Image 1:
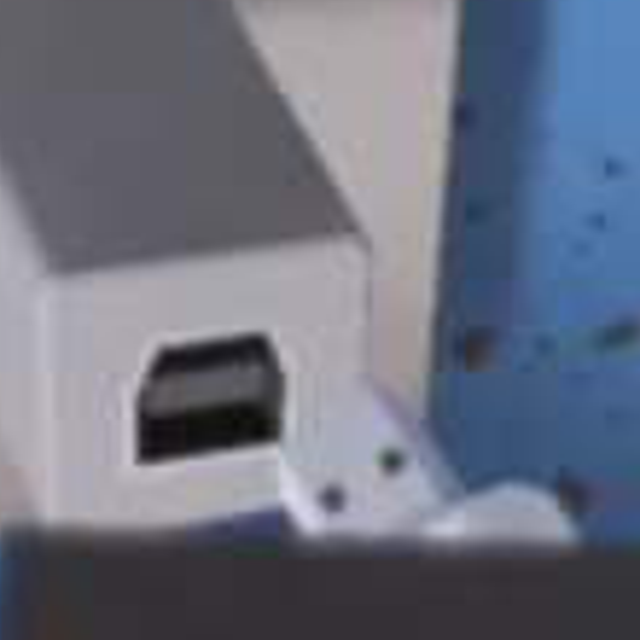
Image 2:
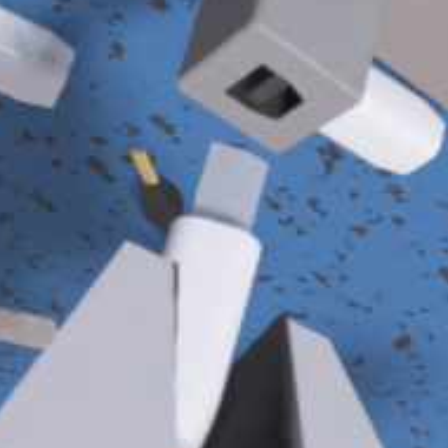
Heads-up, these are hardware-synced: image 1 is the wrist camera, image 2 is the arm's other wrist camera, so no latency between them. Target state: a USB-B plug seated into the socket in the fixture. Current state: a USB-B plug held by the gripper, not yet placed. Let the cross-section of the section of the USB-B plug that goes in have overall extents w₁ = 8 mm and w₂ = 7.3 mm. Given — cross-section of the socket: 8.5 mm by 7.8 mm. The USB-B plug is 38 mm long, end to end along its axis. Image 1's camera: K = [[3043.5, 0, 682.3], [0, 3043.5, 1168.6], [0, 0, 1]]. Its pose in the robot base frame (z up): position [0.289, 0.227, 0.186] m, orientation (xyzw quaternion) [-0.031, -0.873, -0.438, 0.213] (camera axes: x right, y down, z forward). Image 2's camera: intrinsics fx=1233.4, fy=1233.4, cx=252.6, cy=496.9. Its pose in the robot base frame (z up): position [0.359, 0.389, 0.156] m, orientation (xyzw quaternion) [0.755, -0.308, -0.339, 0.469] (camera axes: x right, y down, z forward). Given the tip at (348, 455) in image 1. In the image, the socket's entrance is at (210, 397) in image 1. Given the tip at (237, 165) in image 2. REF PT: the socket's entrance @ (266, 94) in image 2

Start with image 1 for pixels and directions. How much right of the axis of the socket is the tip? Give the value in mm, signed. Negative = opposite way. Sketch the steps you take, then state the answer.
Tip at (348, 455), socket at (210, 397)
Gap along the axis ≈ 7.6 mm
Pushed straight in, it lands at (299, 364)
Its miss has a component of 93.9 px right
Scale that way ≈ 18.86 px/mm
Offset = 93.9 / 18.86 = 5.0 mm
=> 5.0

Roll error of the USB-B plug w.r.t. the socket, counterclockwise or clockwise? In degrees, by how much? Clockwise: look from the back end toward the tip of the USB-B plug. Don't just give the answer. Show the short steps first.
Across its tip, its midline runs from (283, 496) to (413, 413)
Matched to the socket, that would run from (276, 469) to (419, 441)
So it's rolled about 28° counterclockwise
=> 28 degrees counterclockwise
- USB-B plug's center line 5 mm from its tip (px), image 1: (385, 515)
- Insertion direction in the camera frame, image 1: [-0.40, -0.75, 0.53]
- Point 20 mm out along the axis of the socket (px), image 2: (229, 233)
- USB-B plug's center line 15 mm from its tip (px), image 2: (207, 271)
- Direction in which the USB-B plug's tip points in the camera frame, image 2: [0.24, -0.92, 0.30]
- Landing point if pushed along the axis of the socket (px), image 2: (251, 115)

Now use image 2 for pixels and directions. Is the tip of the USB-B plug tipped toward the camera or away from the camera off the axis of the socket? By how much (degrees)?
2 degrees toward
